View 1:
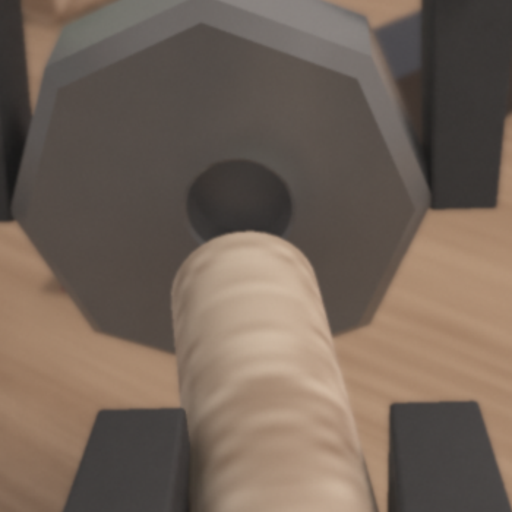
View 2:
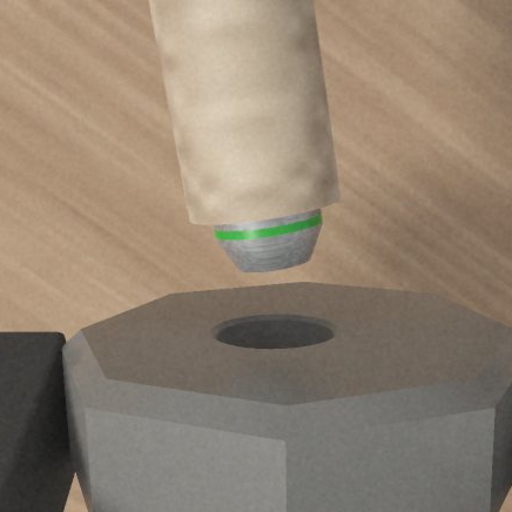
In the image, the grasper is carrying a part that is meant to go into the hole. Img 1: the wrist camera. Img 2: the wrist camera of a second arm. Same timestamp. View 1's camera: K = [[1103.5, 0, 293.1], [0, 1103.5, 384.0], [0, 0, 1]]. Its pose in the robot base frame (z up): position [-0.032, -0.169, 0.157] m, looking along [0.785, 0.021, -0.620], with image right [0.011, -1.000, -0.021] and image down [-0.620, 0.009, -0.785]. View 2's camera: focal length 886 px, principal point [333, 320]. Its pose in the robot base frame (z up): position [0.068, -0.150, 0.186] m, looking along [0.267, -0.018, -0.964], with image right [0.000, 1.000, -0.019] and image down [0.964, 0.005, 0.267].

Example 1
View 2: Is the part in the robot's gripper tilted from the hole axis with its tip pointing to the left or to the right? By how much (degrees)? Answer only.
right, 8.1 deg
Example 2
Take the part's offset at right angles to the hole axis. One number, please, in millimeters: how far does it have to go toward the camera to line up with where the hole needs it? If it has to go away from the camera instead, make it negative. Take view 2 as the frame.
+4 mm
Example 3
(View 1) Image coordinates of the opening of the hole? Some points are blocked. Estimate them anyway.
[239, 210]
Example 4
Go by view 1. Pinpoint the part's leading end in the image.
[239, 267]
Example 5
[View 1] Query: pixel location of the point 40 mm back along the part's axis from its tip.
[276, 475]
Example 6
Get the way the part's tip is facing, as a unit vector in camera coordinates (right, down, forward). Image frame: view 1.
[-0.13, -0.61, 0.78]
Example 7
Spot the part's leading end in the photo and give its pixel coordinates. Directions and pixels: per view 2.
[274, 263]
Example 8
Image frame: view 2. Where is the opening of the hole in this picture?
[274, 330]
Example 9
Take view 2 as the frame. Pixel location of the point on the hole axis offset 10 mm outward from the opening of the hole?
[273, 247]
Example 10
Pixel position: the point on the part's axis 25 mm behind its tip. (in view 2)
[240, 51]
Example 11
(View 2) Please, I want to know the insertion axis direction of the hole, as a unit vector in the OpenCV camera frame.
[0.00, 0.97, 0.26]
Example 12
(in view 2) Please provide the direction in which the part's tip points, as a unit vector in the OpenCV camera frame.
[0.14, 0.95, 0.26]
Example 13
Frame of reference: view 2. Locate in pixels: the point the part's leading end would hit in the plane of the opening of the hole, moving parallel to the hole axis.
[275, 321]
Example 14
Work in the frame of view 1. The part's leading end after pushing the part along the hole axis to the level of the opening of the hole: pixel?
[242, 238]
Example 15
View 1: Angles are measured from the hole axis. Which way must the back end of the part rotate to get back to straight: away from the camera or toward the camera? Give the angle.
Away from the camera, 1.6°
